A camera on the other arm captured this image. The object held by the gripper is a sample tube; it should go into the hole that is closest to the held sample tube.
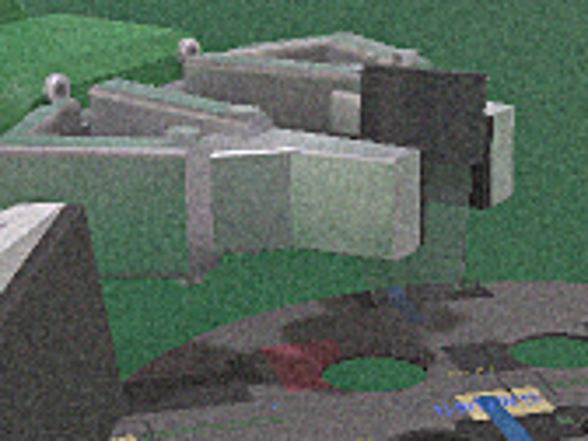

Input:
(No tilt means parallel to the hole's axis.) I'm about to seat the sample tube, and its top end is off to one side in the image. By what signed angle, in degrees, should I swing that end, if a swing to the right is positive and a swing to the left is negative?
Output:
-2.8°
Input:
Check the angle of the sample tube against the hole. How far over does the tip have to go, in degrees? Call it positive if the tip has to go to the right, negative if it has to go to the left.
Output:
+2.8°
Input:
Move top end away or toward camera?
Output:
toward
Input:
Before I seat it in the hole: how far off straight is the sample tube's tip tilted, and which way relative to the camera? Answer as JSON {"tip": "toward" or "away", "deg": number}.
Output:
{"tip": "toward", "deg": 11.5}
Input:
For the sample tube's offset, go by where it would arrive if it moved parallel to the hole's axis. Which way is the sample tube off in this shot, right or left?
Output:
It's off to the right.
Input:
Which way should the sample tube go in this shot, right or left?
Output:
It should go left.
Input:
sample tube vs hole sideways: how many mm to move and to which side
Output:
5.2 mm, left
